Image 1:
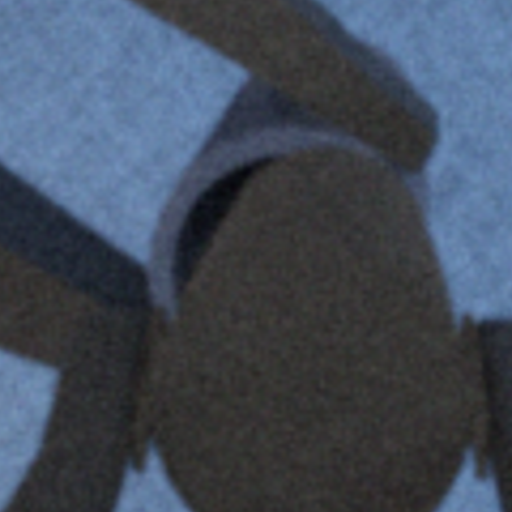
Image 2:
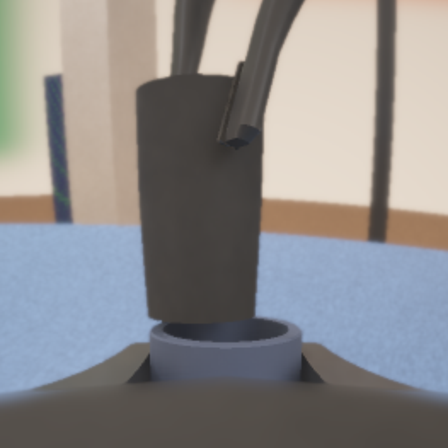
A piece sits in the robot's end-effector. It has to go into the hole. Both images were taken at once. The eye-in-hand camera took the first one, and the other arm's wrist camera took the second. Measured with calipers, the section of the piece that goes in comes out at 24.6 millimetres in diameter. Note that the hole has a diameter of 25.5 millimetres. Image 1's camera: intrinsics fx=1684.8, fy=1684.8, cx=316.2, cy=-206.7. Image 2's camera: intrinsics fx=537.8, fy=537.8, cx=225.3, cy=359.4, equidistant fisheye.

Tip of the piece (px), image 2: [201, 314]
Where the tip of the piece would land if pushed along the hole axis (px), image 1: [328, 243]
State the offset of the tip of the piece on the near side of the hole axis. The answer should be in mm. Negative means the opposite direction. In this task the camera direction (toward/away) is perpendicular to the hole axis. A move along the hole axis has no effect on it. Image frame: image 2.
-2.1
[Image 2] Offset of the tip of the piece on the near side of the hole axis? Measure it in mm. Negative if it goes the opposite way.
-2.1
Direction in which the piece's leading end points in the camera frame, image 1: [0.03, 0.00, 1.00]
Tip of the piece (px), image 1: [326, 249]
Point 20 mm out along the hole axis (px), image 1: [272, 328]
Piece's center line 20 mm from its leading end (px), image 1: [321, 306]
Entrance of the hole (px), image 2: [225, 327]
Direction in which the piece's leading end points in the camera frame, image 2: [0.00, 0.97, 0.23]
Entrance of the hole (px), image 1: [288, 272]
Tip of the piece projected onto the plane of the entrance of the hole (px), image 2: [201, 325]
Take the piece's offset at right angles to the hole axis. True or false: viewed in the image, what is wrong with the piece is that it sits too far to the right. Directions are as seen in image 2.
False
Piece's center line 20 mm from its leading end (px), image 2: [200, 216]
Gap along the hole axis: 2.3 mm
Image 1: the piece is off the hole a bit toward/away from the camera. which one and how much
toward, 4.1 mm
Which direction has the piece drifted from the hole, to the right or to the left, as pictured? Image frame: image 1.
It has drifted to the right.
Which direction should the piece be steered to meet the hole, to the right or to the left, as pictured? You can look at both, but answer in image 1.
It should be steered to the left.
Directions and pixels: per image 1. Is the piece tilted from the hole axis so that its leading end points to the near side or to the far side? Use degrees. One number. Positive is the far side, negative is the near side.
0
